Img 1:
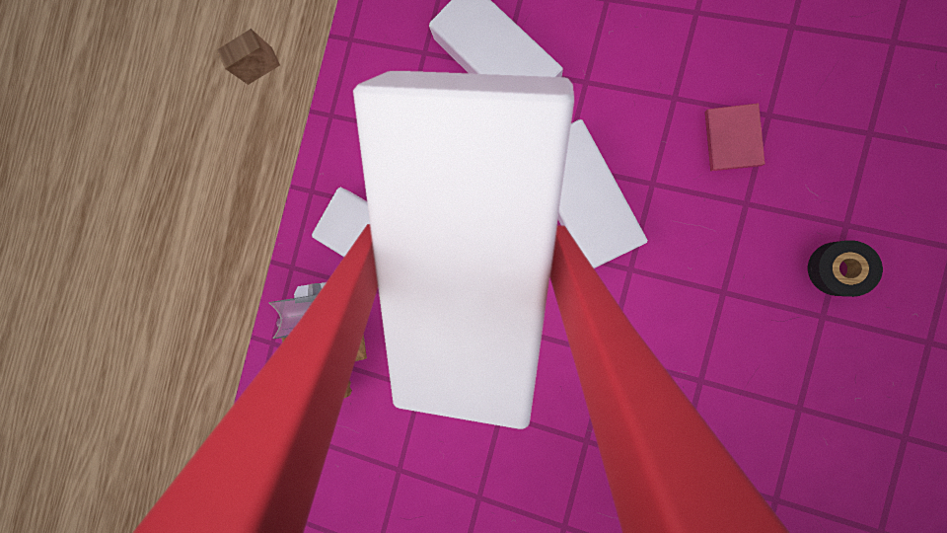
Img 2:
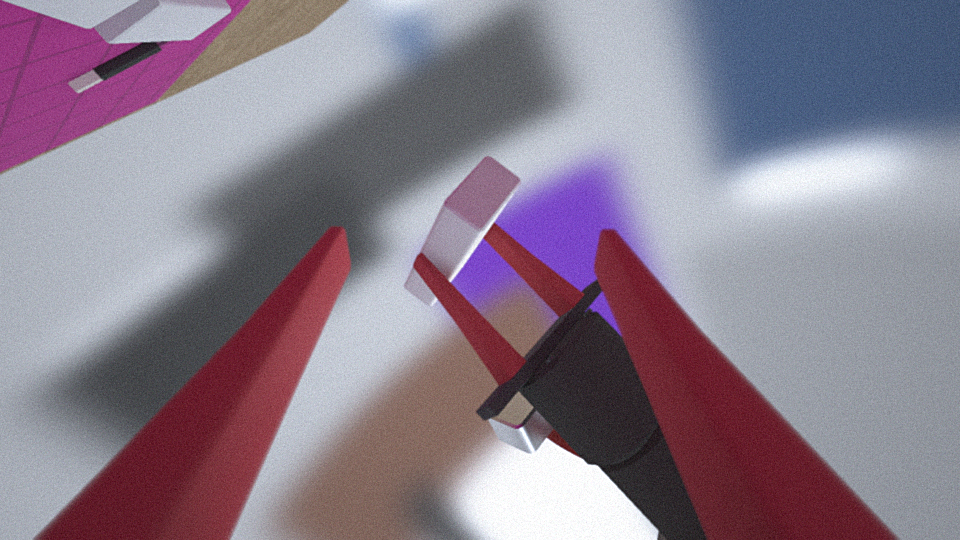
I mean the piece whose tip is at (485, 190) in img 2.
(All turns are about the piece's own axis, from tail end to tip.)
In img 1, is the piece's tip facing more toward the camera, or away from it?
away
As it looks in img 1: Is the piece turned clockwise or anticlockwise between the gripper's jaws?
clockwise
